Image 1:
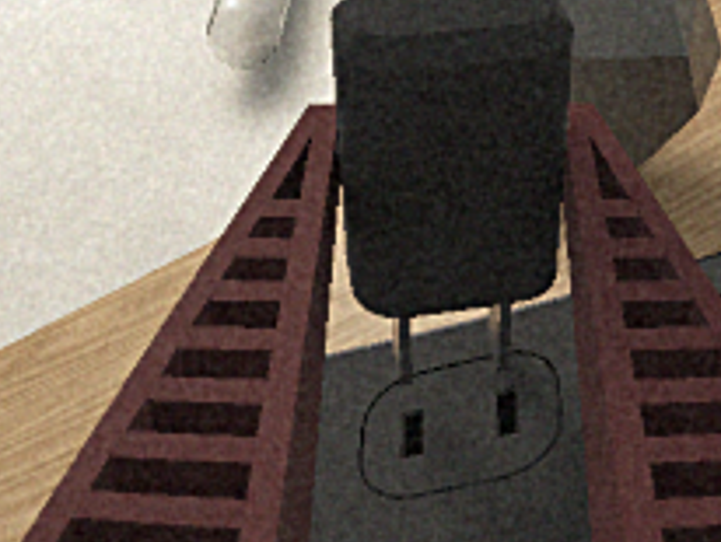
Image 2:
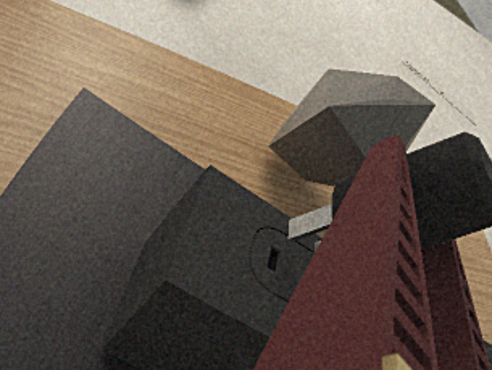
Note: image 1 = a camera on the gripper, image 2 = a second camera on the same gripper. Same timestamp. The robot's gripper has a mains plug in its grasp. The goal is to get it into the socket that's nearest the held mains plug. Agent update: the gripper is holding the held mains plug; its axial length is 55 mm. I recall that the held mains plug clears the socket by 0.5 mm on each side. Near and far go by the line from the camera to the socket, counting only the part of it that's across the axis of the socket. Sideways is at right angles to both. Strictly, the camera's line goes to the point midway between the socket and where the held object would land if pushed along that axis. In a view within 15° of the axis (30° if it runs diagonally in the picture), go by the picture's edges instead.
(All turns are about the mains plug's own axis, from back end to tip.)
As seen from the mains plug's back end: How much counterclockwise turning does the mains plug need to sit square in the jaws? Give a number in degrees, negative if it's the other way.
-11

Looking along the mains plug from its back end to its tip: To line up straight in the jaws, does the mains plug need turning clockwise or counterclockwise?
Clockwise

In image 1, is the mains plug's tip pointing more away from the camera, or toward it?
Away

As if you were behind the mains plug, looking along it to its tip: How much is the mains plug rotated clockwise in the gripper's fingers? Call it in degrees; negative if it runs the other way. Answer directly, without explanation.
-11

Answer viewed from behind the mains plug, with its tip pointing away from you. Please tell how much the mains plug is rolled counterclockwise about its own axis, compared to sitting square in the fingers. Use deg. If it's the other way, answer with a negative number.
+11
